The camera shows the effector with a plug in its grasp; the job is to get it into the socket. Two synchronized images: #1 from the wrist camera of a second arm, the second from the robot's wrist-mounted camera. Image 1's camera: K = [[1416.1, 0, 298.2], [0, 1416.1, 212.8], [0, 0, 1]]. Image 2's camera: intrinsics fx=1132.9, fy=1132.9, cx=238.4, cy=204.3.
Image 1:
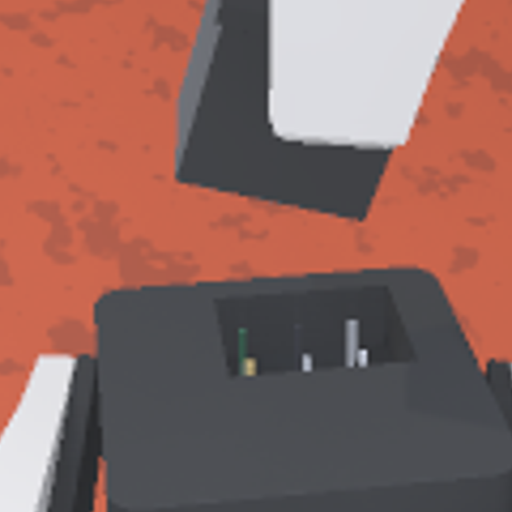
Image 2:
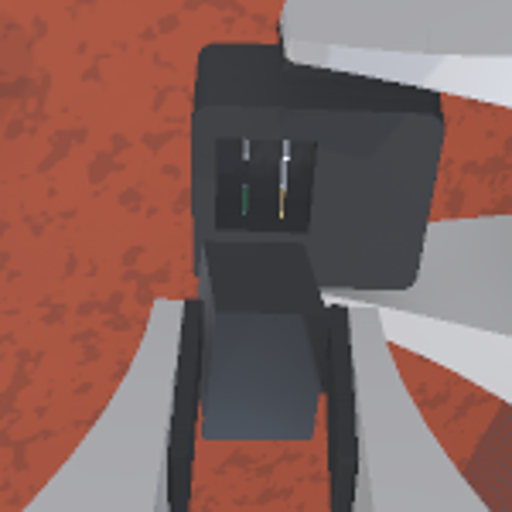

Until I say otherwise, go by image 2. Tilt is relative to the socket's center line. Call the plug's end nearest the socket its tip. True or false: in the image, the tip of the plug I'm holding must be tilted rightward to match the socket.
True
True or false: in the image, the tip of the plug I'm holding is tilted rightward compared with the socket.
False
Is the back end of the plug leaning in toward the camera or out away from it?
toward
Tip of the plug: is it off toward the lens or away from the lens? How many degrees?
Away from the lens, 15°
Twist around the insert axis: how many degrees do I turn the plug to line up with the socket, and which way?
5°, counterclockwise
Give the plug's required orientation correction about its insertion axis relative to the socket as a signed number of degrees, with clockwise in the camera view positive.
-5°
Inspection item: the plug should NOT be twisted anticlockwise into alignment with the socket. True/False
False
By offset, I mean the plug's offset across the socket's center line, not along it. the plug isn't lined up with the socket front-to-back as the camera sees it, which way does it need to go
forward, toward the camera
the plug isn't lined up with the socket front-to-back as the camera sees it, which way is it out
back, away from the camera
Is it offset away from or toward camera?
Away
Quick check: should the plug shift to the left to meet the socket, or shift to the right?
It should shift to the right.
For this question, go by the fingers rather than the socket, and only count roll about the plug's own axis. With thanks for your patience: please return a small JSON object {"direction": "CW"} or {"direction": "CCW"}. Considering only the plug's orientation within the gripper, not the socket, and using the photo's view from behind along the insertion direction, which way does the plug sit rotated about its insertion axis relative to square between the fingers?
{"direction": "CW"}
